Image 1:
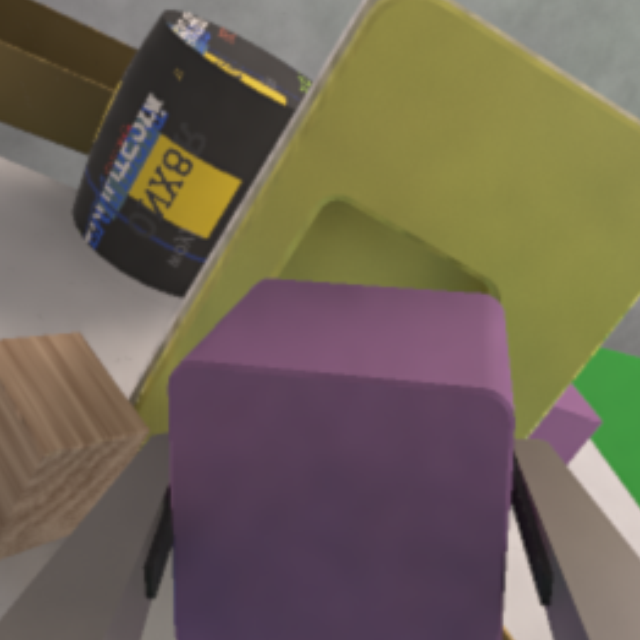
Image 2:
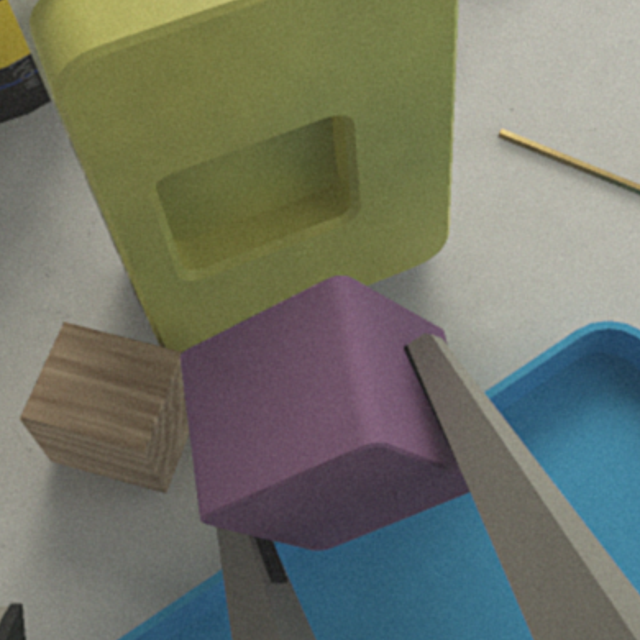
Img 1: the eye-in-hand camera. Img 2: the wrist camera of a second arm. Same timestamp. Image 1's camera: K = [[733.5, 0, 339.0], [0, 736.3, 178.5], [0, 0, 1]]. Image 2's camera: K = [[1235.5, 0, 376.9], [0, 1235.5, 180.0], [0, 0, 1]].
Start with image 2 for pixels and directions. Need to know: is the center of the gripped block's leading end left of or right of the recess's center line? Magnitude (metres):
Left, 0.0019 m

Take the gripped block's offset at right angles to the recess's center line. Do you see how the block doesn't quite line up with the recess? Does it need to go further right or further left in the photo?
It needs to go further right.

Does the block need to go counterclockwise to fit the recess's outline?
No

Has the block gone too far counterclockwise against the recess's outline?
Yes

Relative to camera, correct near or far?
Far

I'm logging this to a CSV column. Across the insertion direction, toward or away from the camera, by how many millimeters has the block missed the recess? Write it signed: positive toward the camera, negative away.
5.6

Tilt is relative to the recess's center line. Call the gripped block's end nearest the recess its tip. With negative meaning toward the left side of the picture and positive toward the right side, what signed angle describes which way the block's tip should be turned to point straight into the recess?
-11.4°

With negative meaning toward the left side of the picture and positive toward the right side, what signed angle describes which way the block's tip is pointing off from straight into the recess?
+11.4°

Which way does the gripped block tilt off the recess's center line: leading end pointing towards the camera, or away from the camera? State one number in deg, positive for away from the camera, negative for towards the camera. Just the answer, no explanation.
1.7

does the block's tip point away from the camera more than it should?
yes
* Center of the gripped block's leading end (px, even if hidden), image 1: (371, 405)
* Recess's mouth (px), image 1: (363, 323)
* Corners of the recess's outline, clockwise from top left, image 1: (330, 195), (500, 294), (393, 439), (231, 352)
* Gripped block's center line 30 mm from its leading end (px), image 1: (342, 501)
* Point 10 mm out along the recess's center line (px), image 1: (364, 344)
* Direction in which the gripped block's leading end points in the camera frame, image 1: [0.18, -0.17, 0.97]
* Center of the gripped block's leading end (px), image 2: (315, 342)
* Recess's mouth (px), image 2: (262, 202)
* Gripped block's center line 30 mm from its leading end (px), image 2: (339, 466)
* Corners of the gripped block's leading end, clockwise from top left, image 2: (175, 354), (340, 271), (446, 331), (294, 401)
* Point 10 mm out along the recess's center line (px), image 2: (276, 234)
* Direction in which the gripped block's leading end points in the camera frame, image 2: [-0.20, -0.82, 0.53]
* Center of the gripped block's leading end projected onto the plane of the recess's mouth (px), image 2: (251, 194)
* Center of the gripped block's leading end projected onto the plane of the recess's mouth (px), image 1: (366, 301)

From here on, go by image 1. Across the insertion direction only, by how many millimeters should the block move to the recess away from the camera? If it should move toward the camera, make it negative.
+5.8 mm

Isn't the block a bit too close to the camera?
Yes

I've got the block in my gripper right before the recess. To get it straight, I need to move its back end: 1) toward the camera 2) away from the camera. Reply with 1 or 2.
2
